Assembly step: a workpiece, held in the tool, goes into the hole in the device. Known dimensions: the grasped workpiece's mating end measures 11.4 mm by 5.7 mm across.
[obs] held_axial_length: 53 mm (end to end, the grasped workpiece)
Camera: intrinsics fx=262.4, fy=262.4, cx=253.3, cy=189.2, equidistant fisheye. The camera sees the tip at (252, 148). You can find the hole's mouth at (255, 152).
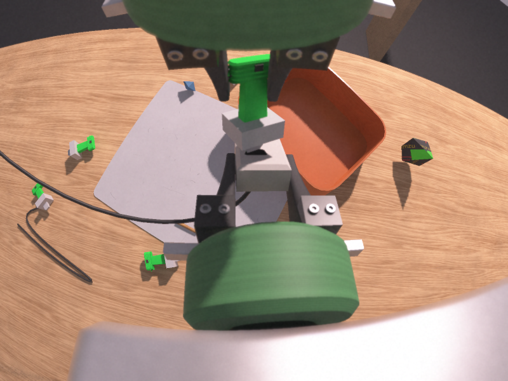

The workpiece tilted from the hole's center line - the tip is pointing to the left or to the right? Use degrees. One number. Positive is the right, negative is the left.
+1.3

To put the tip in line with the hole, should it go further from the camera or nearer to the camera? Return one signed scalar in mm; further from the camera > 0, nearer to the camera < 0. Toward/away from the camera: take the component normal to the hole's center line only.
-2.4
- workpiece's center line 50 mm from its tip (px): (254, 63)

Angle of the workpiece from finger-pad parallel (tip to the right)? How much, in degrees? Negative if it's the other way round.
-0.4

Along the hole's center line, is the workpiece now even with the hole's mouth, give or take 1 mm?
yes
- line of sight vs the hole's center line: 61.5°

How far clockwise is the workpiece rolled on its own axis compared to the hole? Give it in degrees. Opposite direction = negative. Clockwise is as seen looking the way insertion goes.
-25.8

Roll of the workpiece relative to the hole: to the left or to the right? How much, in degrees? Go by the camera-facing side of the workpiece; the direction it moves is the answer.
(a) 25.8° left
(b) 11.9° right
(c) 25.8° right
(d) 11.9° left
c

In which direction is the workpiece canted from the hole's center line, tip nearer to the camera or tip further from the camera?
further

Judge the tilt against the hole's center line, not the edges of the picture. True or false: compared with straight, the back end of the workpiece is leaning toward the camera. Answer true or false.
true
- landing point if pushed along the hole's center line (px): (252, 149)
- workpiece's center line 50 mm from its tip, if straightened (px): (256, 60)
